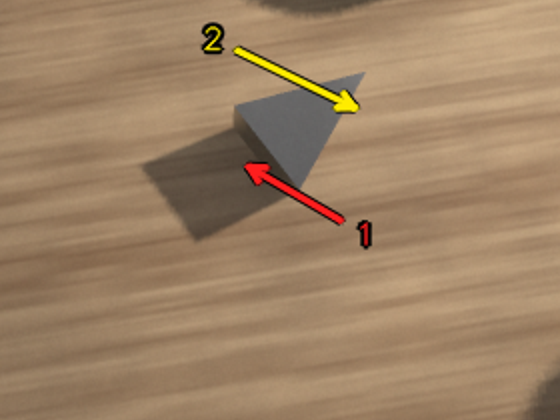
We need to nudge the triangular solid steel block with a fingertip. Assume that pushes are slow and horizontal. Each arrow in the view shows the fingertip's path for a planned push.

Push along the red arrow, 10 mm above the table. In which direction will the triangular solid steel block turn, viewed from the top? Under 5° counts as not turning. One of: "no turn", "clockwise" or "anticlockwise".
clockwise
